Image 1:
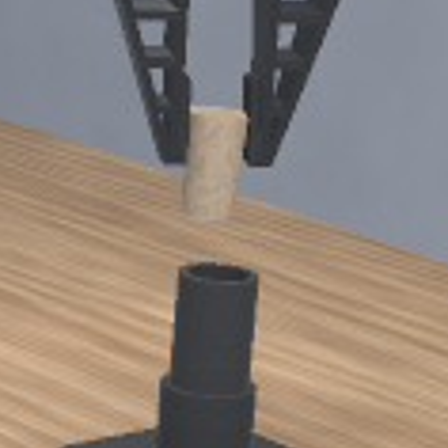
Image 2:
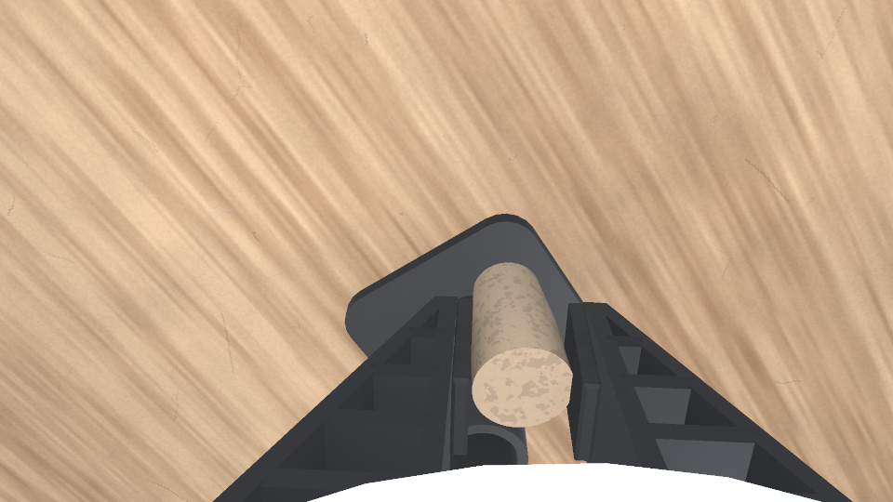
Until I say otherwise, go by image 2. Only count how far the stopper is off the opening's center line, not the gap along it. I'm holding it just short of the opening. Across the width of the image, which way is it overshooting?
To the right.

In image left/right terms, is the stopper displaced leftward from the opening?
No

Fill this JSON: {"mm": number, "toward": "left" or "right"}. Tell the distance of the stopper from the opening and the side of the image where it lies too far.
{"mm": 7, "toward": "right"}

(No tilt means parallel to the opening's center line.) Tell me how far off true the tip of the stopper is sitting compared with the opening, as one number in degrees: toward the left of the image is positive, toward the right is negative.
2°

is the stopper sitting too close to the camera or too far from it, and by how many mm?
too close to the camera, 44 mm

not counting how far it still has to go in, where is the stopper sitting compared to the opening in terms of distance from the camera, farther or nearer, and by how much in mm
nearer, 44 mm

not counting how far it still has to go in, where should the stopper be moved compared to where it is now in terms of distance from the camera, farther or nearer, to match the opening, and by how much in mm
farther, 44 mm

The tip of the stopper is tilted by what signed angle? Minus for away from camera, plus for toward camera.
+2°

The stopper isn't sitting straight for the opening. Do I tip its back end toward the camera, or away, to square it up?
Toward
